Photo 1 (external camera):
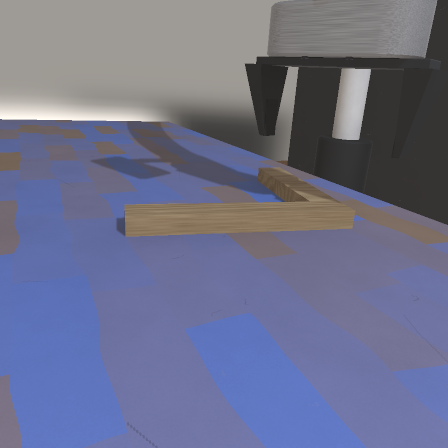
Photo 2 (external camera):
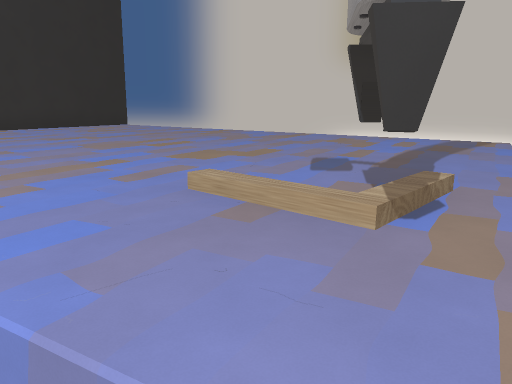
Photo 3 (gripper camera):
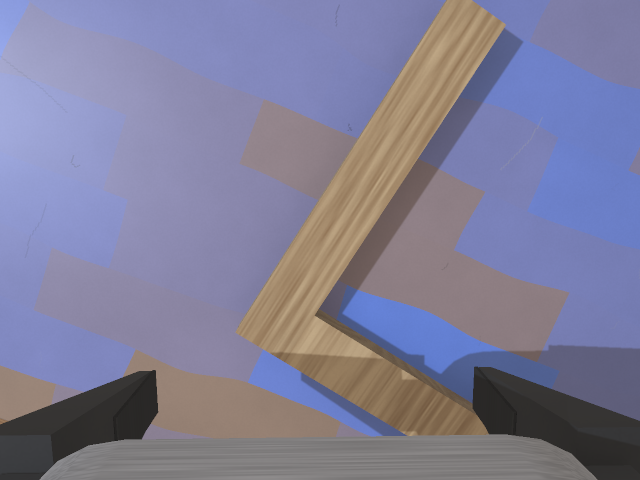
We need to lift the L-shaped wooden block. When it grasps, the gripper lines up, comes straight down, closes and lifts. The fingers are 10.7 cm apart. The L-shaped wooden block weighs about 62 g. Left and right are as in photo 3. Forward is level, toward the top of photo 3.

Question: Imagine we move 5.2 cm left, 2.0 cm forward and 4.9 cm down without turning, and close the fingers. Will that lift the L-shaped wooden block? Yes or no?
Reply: No
